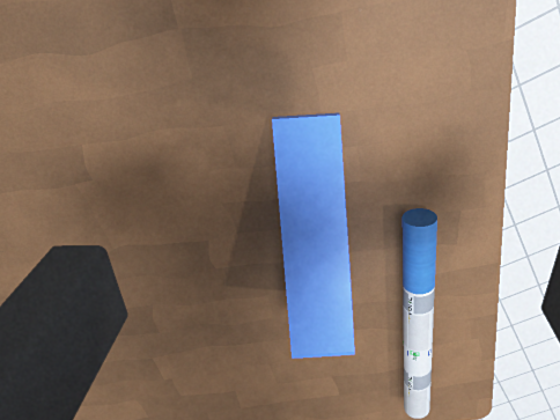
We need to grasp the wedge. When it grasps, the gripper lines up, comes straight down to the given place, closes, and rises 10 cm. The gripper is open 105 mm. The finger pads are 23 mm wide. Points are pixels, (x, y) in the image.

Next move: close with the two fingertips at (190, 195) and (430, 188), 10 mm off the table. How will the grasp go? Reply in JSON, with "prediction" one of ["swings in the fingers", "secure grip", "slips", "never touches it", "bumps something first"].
{"prediction": "secure grip"}
